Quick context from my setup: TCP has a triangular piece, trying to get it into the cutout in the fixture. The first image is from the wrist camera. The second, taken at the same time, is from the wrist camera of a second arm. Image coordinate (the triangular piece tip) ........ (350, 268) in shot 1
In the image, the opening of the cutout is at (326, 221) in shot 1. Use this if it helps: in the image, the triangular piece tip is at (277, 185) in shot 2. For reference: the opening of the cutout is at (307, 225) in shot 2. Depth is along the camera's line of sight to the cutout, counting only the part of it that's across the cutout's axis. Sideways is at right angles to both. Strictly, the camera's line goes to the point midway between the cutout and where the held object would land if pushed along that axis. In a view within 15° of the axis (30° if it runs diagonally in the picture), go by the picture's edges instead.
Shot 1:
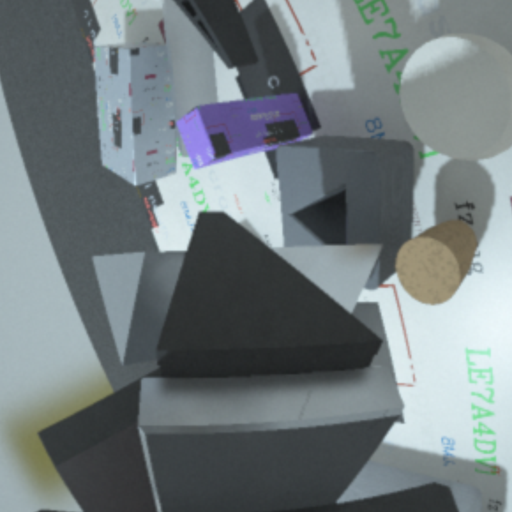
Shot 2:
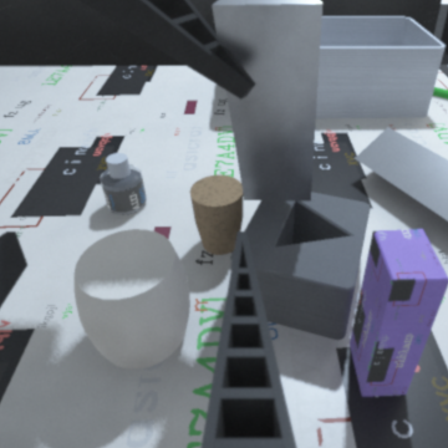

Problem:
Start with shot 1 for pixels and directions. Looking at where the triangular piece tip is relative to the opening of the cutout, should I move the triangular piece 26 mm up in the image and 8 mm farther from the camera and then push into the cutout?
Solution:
Not yet. Swing the triangular piece's rear end 16 degrees down in the image and 9 degrees farther from the camera, pivoting on its tip. Turn it 15 degrees counterclockwise, as seen from its rear end. Then make that move, and guide it straight in.
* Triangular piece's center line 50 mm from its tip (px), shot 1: (277, 276)
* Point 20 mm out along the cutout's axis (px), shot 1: (301, 233)
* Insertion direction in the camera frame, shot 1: [0.77, -0.35, 0.53]
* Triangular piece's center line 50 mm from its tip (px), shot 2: (274, 121)
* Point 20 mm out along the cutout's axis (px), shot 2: (309, 195)
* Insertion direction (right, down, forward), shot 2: [-0.02, 0.81, 0.58]
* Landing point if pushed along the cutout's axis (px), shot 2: (277, 200)
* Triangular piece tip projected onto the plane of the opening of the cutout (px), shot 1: (362, 260)
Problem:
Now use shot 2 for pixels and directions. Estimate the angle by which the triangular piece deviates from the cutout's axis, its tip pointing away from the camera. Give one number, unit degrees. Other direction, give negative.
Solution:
+18
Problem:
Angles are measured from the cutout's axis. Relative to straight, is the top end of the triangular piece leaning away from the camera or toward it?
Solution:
It leans 18 degrees toward the camera.
